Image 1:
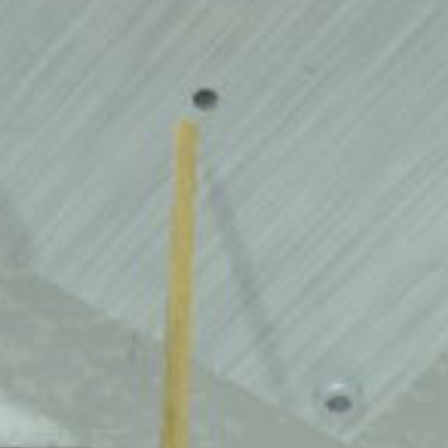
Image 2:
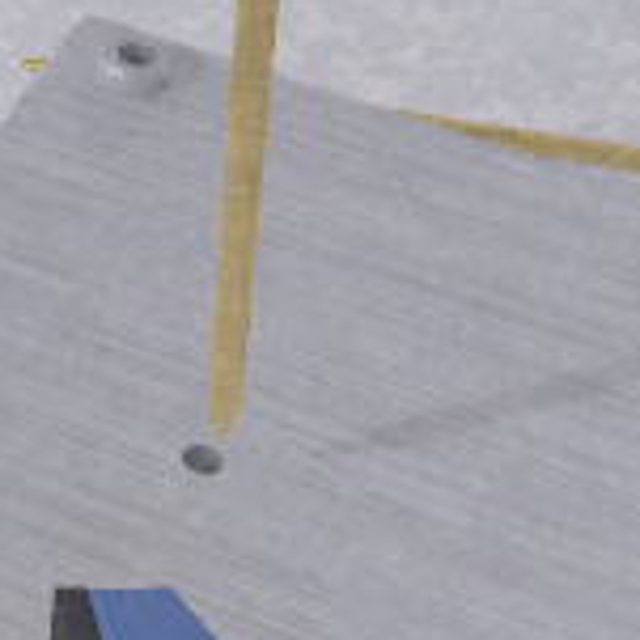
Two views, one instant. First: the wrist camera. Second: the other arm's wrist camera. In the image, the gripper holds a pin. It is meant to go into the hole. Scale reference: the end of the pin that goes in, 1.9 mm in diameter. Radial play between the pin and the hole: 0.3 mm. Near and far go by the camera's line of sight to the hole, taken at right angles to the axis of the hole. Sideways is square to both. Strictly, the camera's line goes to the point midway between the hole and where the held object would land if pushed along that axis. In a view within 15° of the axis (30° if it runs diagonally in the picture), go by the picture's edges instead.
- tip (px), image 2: (221, 439)
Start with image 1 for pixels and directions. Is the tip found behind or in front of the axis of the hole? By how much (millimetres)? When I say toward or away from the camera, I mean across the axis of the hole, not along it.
in front, 0.3 mm
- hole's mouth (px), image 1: (205, 99)
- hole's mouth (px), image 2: (203, 459)
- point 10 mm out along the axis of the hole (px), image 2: (249, 322)
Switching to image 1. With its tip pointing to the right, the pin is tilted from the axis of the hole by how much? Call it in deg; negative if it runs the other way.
0
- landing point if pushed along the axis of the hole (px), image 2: (206, 481)
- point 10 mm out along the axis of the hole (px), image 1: (205, 165)
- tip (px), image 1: (186, 117)
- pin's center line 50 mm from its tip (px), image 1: (173, 420)
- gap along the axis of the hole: 3.2 mm
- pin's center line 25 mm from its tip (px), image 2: (252, 59)
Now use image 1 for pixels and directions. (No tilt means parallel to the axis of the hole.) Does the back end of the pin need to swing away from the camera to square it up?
Yes
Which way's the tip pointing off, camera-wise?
Away from the camera.
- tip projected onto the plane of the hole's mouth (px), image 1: (186, 96)
